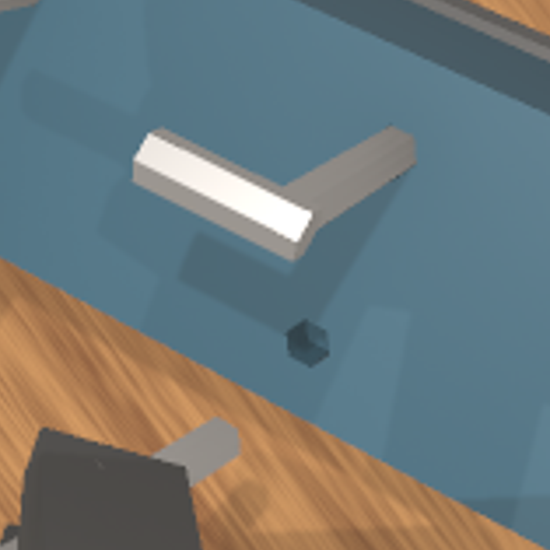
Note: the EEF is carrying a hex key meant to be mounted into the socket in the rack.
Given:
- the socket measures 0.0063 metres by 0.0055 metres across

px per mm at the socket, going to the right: 7.6
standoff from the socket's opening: 23.6 mm
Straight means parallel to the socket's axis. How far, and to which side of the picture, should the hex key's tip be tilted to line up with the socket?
6° to the left
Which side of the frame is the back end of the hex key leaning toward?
Left
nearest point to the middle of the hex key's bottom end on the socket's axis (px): (237, 402)
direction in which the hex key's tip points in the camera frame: [0.55, -0.34, 0.76]
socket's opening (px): (307, 343)
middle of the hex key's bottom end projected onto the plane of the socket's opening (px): (292, 378)
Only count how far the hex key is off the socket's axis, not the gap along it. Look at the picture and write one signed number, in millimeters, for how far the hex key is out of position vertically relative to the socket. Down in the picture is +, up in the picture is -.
+4.9 mm
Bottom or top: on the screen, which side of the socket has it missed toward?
bottom
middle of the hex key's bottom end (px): (220, 440)
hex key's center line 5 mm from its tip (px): (200, 453)
